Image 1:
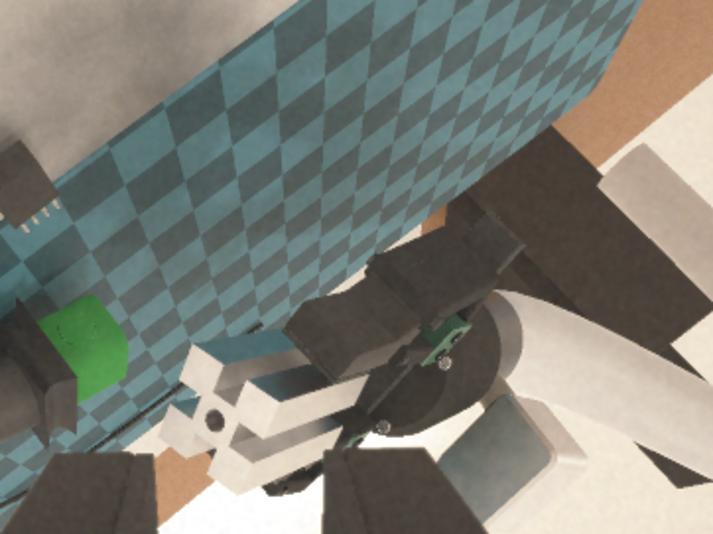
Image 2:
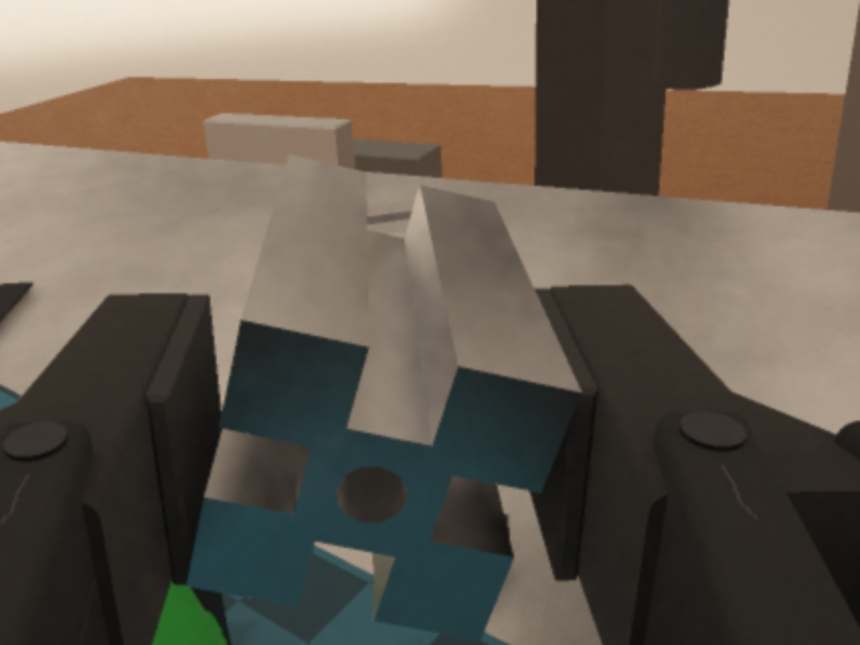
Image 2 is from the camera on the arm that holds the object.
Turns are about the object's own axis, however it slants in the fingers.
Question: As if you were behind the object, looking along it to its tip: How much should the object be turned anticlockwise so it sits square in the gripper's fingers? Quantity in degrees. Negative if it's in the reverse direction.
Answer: 15
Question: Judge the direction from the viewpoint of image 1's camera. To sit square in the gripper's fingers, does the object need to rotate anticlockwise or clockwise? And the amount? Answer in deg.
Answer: 15° clockwise
